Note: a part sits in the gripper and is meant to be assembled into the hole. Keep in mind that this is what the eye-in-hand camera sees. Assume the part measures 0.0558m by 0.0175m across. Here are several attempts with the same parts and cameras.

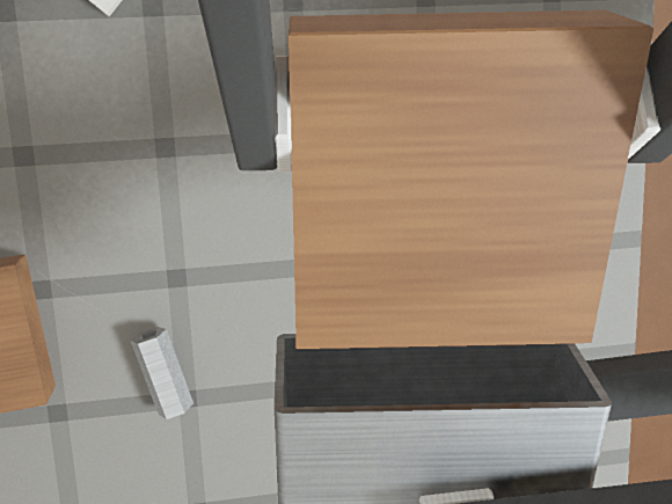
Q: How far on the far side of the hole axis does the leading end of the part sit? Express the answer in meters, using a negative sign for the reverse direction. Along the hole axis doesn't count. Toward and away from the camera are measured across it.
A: 0.000

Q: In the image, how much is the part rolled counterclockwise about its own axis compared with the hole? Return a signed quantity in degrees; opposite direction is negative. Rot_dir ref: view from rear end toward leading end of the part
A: 0
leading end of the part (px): (435, 321)
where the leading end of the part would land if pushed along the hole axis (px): (431, 367)

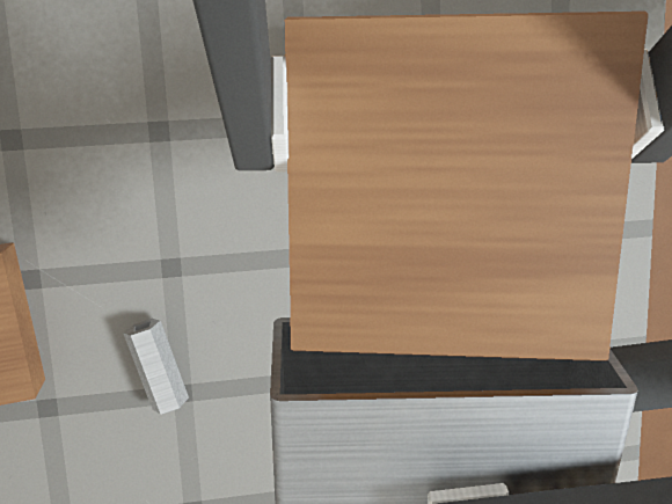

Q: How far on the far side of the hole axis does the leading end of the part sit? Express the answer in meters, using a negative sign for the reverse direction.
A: +0.001

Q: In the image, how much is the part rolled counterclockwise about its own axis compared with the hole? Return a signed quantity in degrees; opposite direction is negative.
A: -6
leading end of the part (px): (441, 335)
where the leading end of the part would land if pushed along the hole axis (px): (440, 349)

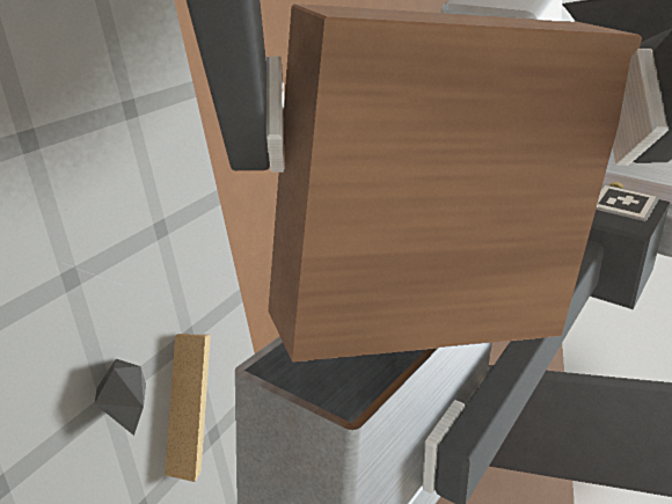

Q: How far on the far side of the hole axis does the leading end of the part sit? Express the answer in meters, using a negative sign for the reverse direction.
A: -0.004

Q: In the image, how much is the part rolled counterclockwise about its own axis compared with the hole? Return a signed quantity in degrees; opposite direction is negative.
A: -37
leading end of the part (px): (415, 325)
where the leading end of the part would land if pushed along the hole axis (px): (414, 333)

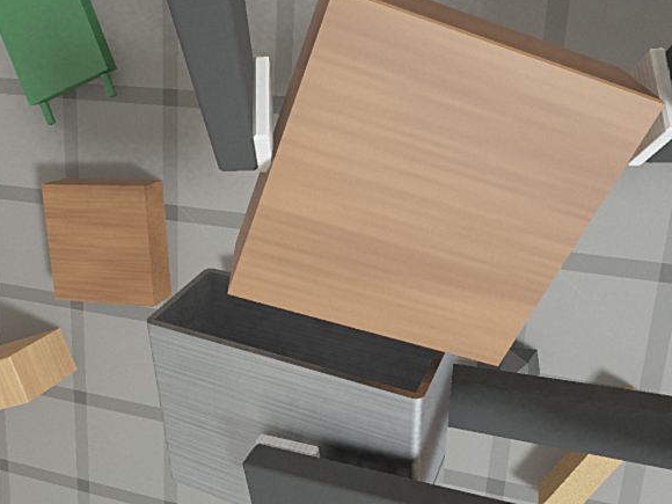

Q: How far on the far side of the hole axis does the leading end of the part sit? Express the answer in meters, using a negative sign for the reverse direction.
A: -0.008

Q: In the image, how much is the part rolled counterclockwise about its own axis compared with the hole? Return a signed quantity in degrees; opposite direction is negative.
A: +26
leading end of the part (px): (363, 304)
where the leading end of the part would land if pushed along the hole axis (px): (362, 345)

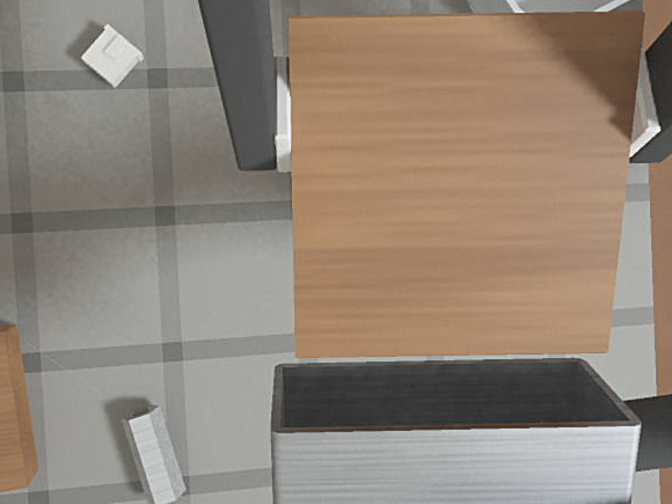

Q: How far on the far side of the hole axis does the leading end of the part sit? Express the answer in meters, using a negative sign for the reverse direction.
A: +0.002

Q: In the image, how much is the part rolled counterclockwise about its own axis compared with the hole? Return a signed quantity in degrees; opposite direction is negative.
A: 0
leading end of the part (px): (441, 336)
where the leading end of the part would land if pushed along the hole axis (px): (439, 386)

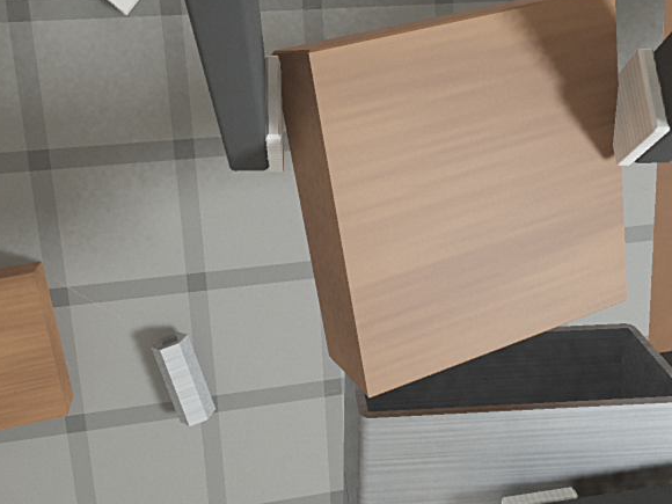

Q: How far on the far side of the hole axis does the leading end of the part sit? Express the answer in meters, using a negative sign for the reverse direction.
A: -0.006

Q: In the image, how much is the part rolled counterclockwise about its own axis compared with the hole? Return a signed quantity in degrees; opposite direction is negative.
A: +18
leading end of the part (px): (478, 329)
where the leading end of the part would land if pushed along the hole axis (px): (472, 377)

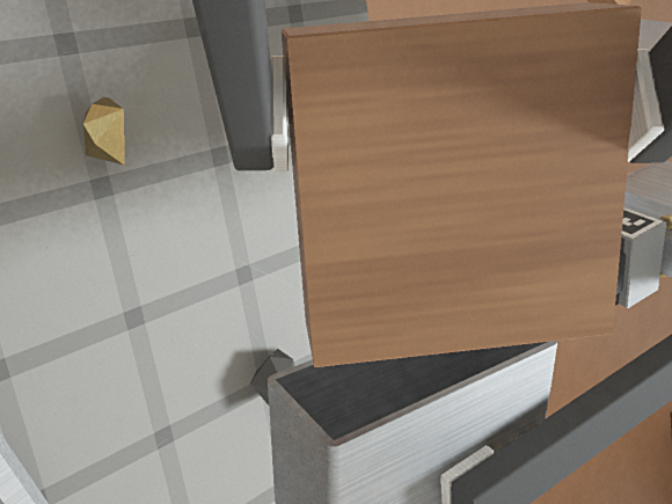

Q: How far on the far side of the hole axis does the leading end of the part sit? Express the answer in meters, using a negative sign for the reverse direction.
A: -0.015

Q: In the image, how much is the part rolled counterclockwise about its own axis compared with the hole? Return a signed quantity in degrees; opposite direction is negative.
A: -27
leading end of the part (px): (451, 329)
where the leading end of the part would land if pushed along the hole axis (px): (445, 405)

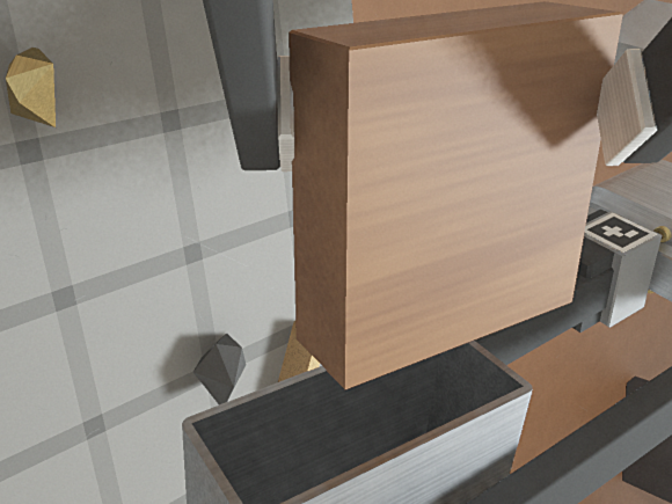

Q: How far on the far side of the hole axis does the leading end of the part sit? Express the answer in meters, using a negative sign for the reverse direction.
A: +0.016

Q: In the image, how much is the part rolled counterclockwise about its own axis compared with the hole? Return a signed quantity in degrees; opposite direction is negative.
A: -3
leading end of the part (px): (439, 321)
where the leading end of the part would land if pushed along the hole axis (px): (432, 361)
